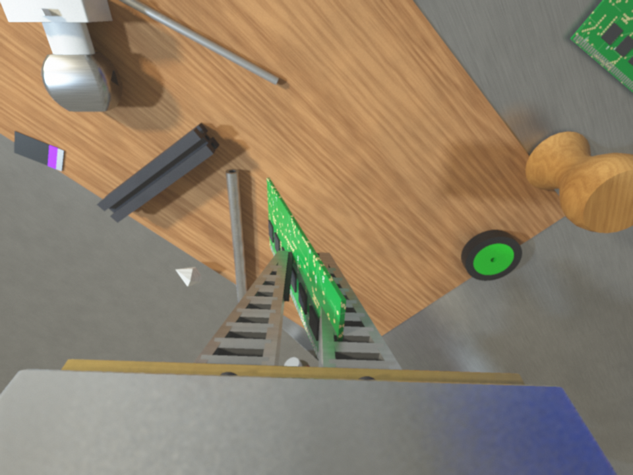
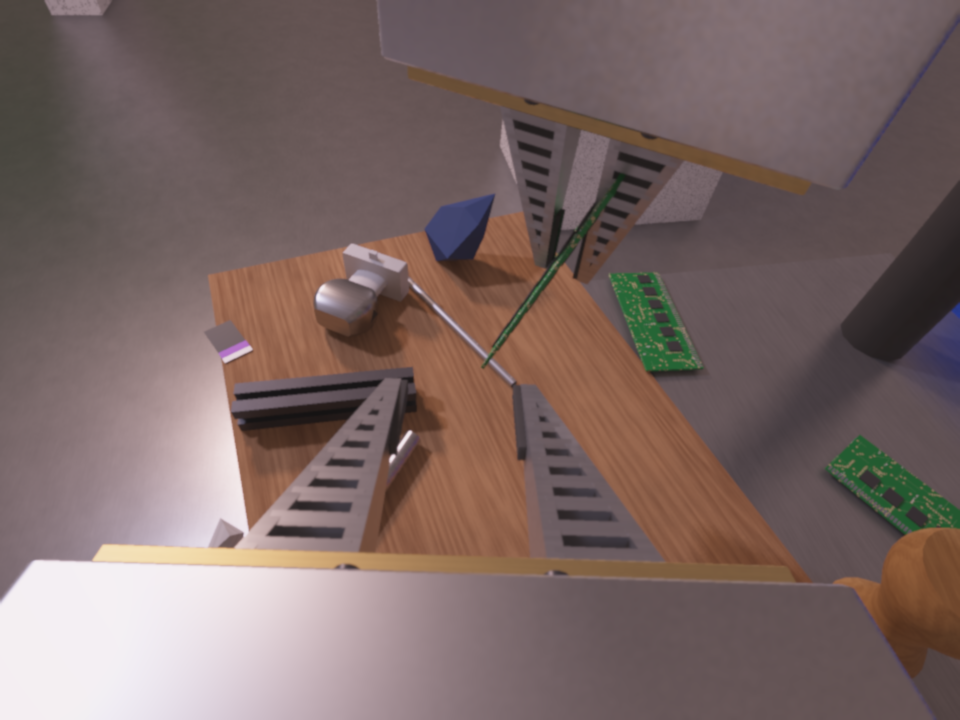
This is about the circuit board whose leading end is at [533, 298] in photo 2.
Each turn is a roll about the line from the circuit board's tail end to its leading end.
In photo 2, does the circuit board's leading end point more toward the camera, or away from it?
Toward
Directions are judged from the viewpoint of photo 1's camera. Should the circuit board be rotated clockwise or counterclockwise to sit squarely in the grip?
Clockwise
